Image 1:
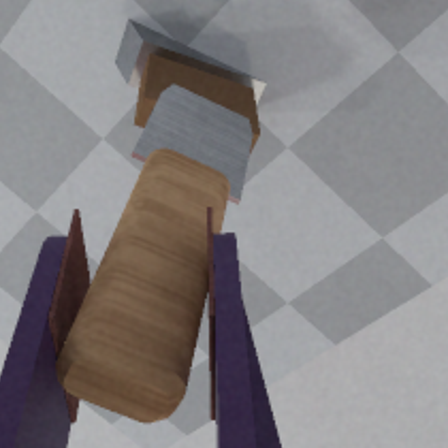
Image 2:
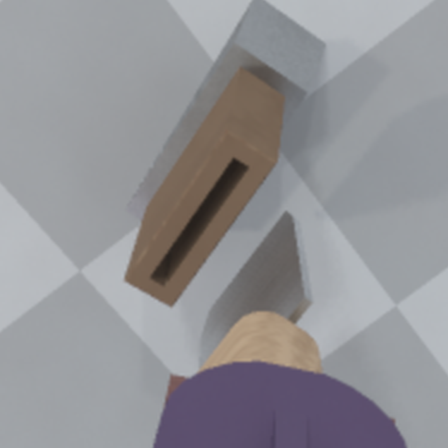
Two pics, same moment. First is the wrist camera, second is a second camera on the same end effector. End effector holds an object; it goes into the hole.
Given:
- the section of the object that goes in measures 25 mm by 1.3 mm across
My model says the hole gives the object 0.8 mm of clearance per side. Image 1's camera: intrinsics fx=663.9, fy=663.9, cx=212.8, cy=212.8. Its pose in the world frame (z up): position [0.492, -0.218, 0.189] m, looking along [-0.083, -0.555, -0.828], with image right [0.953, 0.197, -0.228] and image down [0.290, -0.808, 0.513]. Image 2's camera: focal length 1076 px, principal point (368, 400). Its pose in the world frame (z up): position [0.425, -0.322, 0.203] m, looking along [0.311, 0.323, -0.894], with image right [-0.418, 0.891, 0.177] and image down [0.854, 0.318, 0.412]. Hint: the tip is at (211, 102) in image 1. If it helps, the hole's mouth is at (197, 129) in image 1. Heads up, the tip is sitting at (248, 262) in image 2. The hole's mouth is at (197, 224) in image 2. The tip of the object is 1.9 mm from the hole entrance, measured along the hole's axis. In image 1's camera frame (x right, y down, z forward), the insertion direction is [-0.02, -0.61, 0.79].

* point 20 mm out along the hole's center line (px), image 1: (197, 171)
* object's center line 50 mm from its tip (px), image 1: (175, 210)
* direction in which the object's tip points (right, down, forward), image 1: [0.14, -0.56, 0.82]
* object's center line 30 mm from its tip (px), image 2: (251, 343)
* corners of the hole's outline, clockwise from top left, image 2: (233, 156), (249, 167), (164, 287), (148, 278)
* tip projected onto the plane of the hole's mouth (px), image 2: (249, 256)
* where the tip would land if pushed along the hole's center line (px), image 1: (211, 99)

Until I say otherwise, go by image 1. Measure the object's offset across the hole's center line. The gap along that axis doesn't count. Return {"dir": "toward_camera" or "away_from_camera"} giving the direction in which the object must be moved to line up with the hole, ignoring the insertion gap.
{"dir": "away_from_camera"}

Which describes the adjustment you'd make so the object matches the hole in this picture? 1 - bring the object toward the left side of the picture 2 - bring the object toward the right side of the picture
1

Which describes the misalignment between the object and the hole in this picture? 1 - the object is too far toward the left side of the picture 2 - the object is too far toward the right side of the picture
2

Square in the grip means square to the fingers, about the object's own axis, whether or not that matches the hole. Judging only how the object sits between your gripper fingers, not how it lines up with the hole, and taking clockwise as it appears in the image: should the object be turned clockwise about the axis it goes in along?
No

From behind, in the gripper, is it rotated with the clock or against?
with

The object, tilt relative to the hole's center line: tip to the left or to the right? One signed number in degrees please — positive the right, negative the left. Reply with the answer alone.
9

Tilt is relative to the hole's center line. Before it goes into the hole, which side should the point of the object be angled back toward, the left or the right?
It should be angled back toward the left.

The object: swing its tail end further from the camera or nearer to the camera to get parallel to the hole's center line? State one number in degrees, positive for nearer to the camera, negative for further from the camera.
-3

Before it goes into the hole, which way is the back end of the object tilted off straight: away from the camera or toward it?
The back end is tilted 3° toward the camera.

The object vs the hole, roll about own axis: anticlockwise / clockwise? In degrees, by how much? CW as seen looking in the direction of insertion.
clockwise, 3°

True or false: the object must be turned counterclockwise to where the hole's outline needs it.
True

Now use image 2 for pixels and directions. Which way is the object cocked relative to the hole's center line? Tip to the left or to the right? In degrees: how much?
left, 3°

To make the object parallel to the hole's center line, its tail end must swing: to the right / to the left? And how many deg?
left, 3°

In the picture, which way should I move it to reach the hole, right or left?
left

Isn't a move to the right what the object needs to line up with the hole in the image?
No
